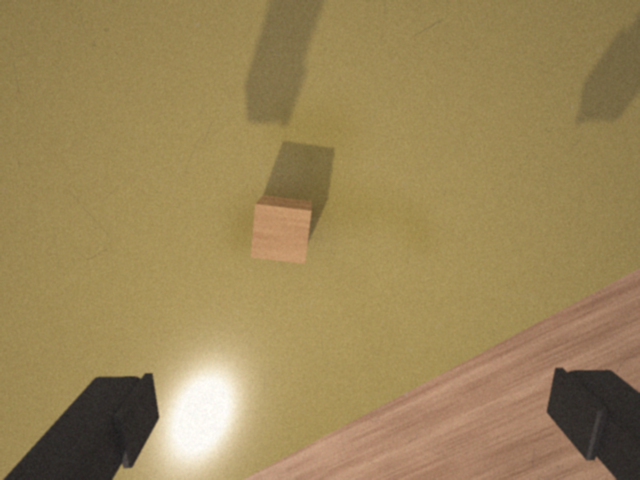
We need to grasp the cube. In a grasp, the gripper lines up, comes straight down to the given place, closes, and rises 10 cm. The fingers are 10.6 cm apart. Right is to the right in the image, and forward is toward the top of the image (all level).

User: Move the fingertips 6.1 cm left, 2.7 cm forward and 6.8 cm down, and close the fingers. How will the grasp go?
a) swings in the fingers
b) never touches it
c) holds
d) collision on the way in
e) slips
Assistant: c
